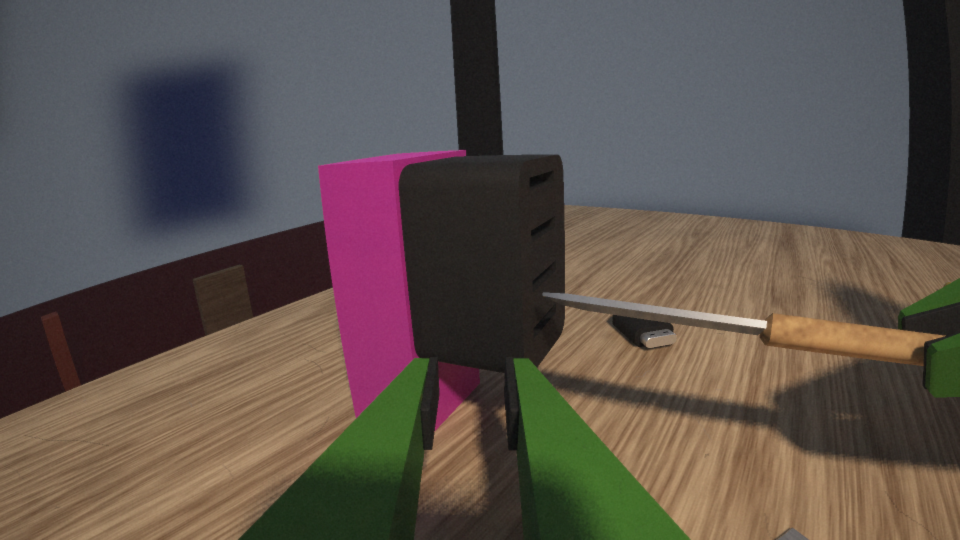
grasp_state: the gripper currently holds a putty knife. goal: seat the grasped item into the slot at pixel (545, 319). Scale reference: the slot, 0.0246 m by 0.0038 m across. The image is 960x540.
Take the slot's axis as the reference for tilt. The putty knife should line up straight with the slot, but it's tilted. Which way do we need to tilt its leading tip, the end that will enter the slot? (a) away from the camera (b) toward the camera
b
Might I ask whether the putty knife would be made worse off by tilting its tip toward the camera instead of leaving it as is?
No
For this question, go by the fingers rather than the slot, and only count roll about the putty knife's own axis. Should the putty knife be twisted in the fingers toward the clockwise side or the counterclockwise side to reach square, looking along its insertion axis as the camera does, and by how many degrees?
the counterclockwise side, 28 degrees
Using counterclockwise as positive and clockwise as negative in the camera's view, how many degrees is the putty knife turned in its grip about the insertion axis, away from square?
-28°
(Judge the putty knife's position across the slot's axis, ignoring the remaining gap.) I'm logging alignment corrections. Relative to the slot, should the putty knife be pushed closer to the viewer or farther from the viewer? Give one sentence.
It should be pushed farther from the viewer.
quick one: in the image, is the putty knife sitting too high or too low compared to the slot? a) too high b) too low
a
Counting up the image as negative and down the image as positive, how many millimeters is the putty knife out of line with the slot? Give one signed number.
-6.9 mm
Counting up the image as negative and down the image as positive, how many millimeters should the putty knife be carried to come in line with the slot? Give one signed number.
+6.9 mm
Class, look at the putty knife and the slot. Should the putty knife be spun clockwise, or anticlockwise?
anticlockwise
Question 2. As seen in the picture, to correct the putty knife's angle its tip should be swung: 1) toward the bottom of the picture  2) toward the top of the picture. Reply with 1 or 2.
1
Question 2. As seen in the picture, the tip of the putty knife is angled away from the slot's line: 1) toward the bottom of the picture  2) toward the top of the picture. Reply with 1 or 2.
2
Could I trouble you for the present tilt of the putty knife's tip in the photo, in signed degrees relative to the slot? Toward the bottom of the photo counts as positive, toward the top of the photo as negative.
-3°
